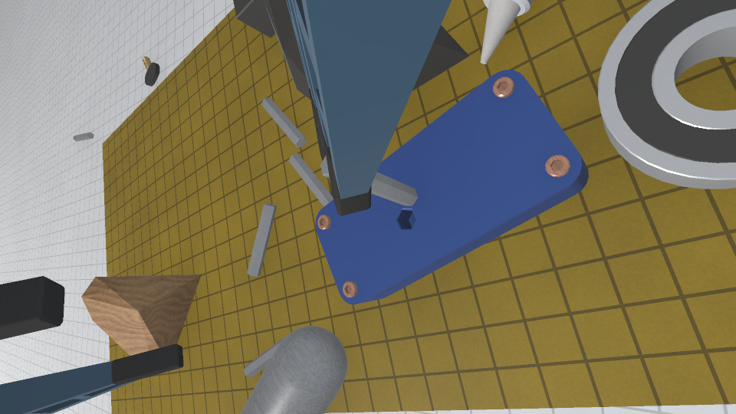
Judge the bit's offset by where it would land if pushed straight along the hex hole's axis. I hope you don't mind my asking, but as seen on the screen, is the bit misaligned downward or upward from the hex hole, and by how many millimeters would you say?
Upward, 6.8 mm
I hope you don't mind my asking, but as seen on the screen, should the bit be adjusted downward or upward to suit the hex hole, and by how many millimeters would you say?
Downward, 6.8 mm
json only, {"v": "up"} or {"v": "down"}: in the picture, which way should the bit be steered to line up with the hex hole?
{"v": "down"}
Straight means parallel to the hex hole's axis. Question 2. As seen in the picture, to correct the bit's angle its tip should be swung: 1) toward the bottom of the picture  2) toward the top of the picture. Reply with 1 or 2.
2
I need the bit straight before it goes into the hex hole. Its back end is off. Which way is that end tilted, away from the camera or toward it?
Away from the camera.
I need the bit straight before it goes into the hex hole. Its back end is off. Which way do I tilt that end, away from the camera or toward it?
Toward the camera.
